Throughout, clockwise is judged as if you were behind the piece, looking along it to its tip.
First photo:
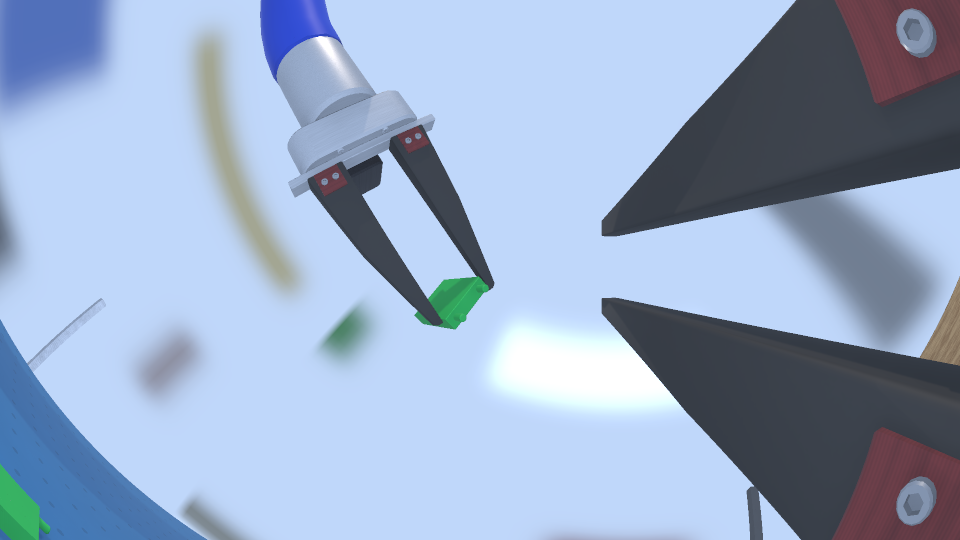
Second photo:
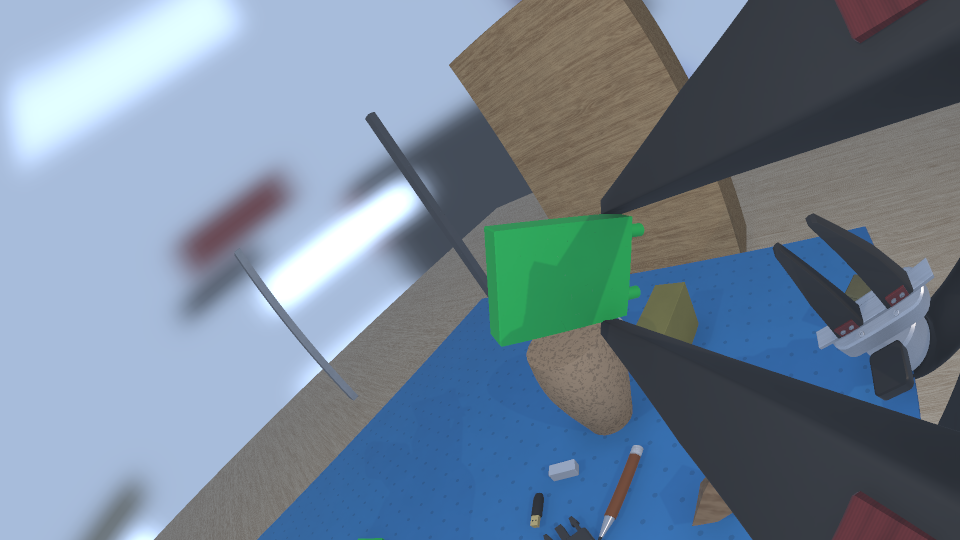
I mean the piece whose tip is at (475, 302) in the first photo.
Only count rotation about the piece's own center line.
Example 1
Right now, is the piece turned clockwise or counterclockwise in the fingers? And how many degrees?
clockwise, 14.5°
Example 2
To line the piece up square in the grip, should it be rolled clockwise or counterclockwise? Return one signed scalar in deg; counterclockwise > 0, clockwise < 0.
14.5
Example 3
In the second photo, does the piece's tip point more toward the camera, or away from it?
away
